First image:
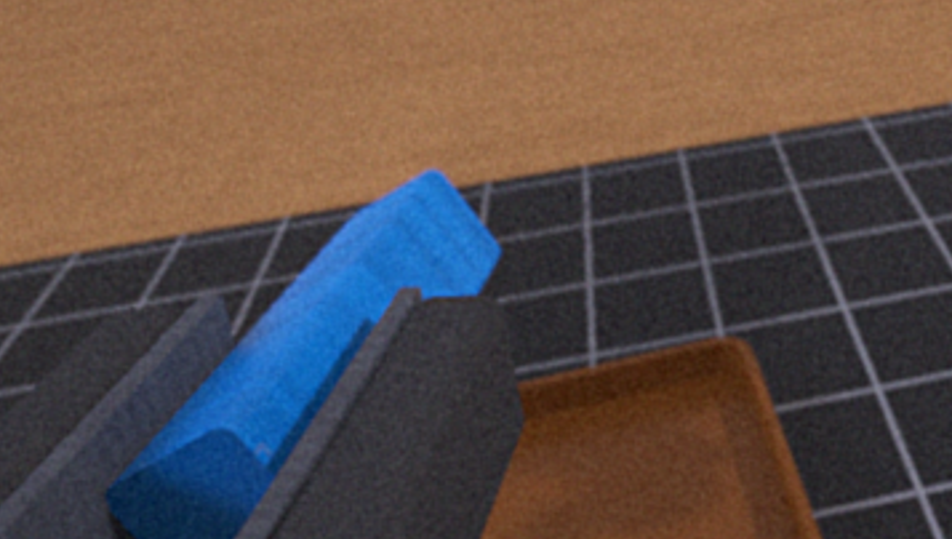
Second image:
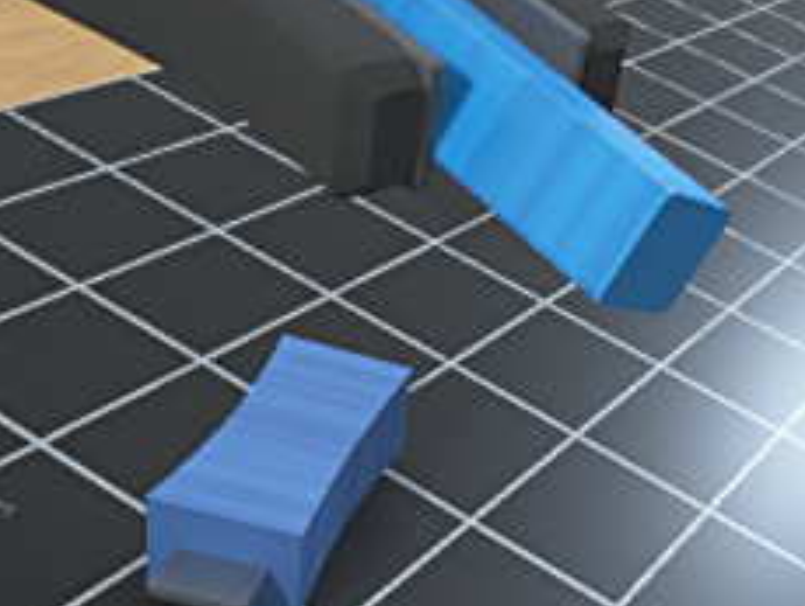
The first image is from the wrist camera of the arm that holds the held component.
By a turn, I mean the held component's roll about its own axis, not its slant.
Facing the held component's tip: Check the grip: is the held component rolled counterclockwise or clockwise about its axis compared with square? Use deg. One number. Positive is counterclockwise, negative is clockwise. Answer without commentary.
-28
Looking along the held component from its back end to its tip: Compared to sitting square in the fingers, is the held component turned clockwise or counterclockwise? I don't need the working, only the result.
counterclockwise
